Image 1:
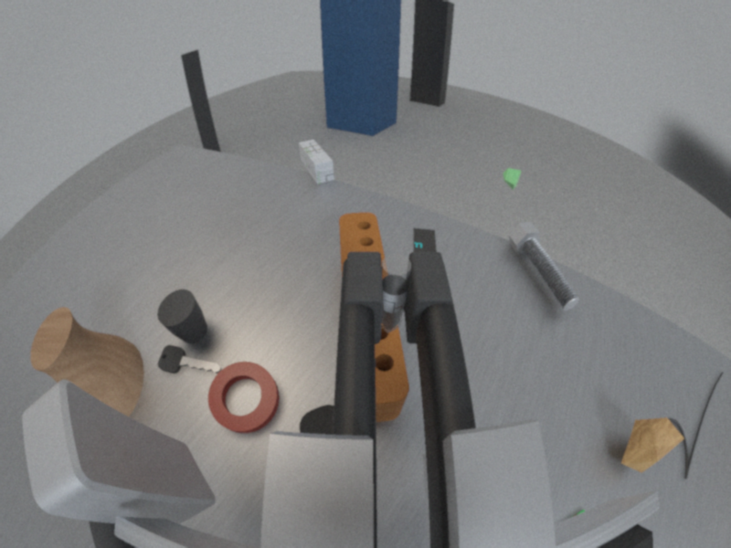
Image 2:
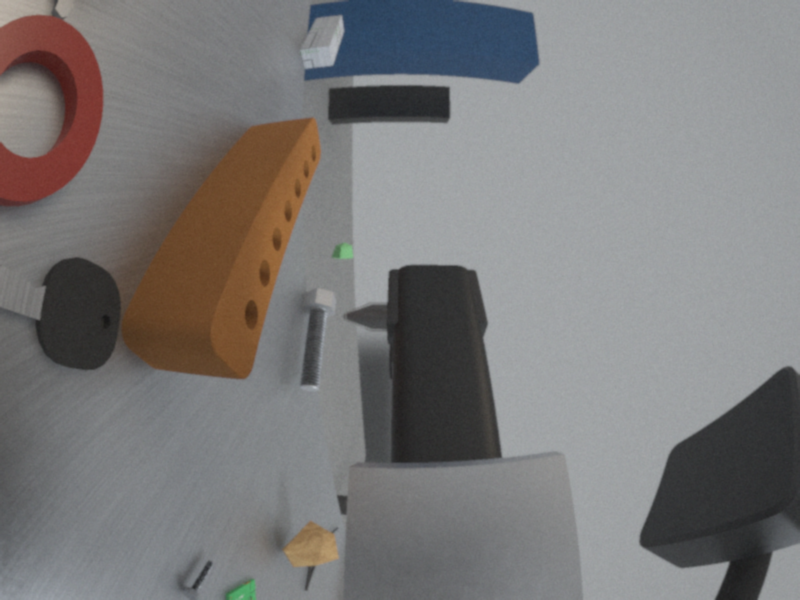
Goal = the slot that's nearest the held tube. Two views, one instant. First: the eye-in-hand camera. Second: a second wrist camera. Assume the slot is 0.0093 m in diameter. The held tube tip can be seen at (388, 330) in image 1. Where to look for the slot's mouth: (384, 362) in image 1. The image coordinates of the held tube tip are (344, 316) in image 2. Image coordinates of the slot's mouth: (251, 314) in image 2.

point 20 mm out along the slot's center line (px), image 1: (386, 342)
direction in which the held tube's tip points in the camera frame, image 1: [-0.01, 0.67, 0.74]
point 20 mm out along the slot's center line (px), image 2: (311, 315)
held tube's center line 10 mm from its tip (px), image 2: (378, 316)
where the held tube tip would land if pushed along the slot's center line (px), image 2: (251, 315)
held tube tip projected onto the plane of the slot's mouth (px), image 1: (384, 362)
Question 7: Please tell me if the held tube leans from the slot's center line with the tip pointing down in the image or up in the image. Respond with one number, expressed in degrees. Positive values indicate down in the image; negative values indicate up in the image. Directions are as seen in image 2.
-0.2
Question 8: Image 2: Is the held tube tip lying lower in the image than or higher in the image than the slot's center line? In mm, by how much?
lower, 0.2 mm
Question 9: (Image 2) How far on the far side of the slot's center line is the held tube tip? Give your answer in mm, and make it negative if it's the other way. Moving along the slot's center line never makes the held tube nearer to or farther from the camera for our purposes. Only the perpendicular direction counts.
+0.1
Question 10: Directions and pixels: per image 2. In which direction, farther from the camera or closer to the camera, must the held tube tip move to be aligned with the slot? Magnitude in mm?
closer, 0.1 mm
